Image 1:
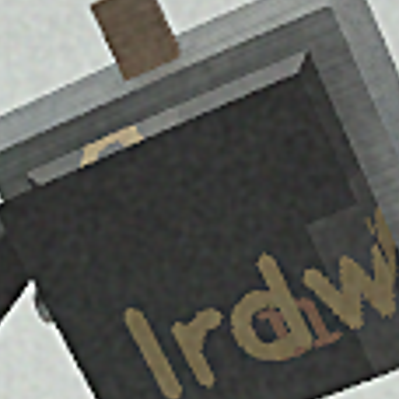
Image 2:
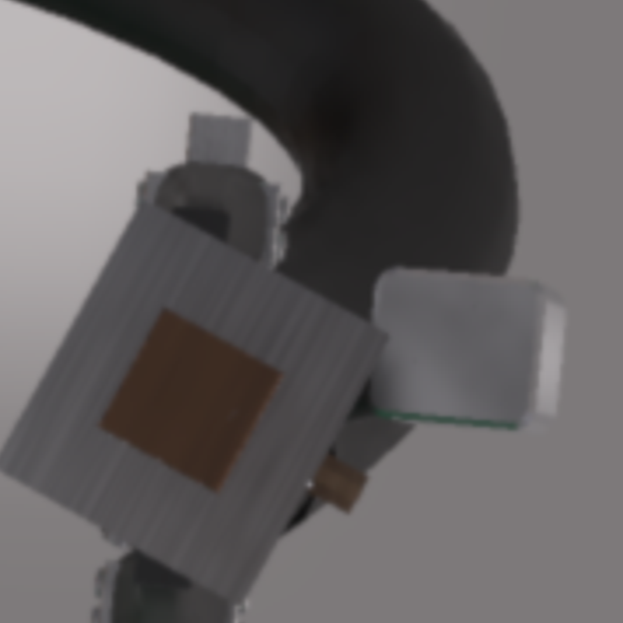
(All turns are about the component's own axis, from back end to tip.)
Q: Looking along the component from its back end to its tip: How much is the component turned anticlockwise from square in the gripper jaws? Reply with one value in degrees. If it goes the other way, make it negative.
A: 23
